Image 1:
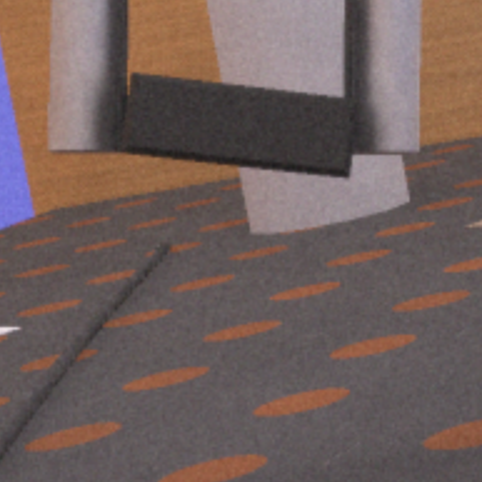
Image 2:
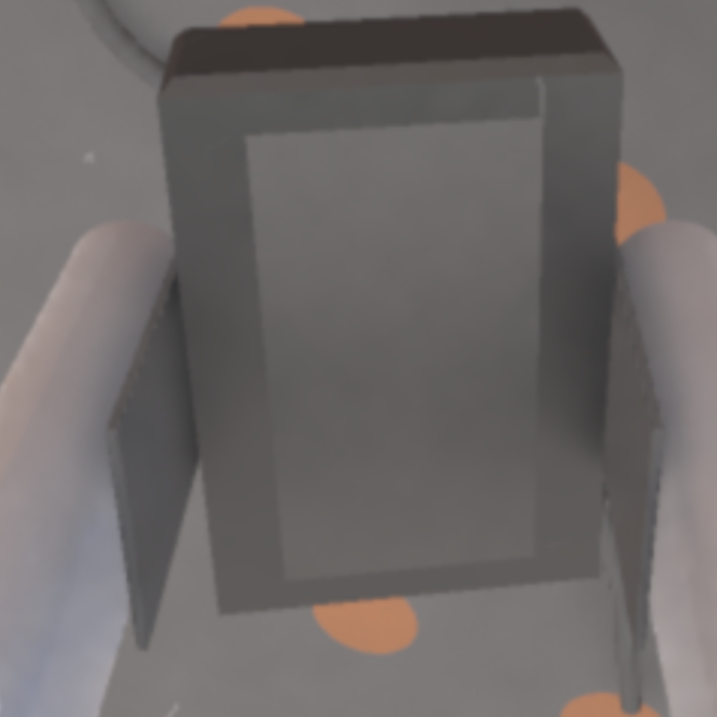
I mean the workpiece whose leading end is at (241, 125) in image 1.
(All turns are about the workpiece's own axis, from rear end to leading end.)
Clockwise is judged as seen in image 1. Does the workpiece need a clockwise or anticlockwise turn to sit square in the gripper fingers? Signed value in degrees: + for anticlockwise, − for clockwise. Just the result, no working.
+6

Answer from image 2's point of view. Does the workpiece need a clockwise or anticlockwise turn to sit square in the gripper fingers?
clockwise

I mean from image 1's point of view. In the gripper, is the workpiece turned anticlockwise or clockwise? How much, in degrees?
clockwise, 6 deg

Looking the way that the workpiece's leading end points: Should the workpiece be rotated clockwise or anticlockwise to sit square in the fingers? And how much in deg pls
clockwise, 6 deg
